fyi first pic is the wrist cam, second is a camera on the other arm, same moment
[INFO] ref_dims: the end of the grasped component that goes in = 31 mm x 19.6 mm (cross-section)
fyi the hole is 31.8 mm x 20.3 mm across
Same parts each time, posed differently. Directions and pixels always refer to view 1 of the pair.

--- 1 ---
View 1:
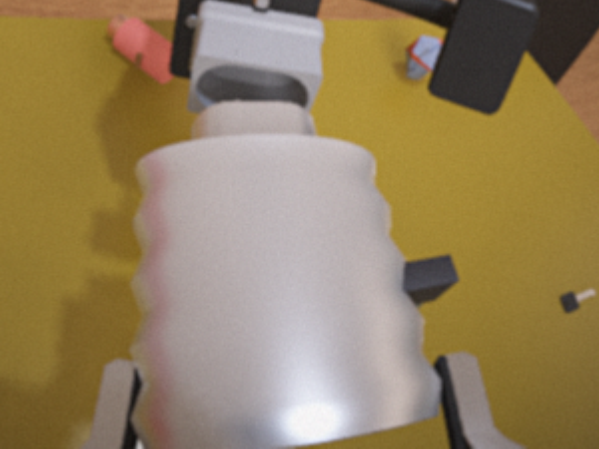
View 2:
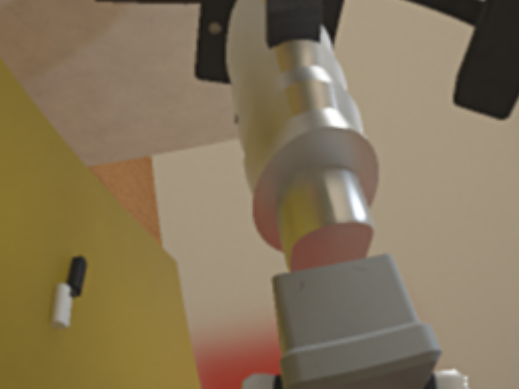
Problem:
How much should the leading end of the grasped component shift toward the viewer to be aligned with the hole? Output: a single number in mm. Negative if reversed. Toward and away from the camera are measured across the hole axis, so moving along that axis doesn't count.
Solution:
-3.3
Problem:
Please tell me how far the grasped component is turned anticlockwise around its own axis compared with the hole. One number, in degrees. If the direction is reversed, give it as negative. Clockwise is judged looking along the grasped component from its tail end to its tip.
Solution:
1
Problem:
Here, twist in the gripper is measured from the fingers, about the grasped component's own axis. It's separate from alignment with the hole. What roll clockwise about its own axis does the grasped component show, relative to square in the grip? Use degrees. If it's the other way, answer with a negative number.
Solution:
10
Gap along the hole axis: 13.9 mm

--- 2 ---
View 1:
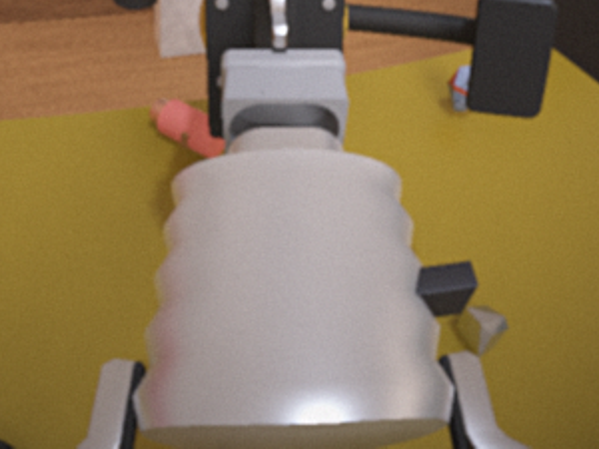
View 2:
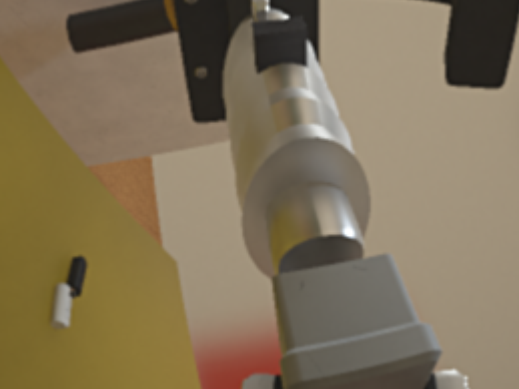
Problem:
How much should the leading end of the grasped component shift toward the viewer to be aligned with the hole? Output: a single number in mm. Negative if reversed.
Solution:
0.0
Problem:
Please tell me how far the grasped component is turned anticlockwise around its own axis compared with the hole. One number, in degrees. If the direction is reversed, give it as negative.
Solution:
0
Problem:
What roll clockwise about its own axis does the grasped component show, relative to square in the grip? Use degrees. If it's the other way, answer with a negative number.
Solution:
0
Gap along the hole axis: 9.1 mm

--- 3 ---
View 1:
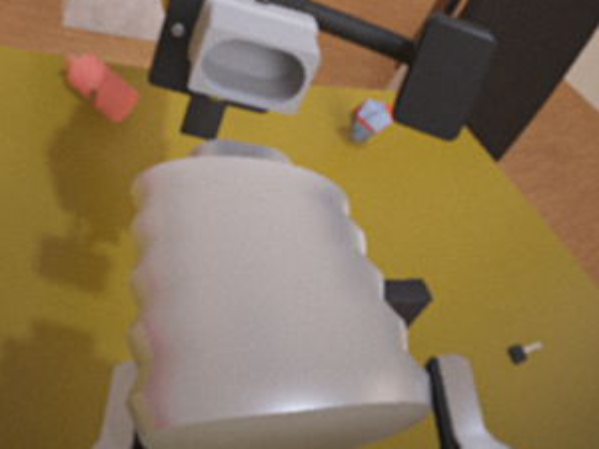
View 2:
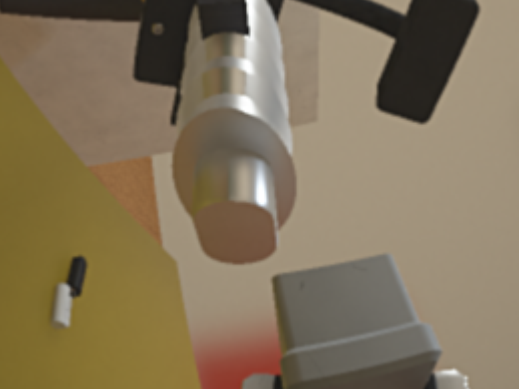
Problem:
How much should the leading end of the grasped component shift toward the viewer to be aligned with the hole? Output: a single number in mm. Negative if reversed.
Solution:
16.2
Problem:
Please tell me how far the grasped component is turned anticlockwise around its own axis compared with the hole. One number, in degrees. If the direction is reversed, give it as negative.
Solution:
-1
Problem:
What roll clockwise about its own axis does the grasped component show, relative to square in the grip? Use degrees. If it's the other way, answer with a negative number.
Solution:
19
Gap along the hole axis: 23.7 mm
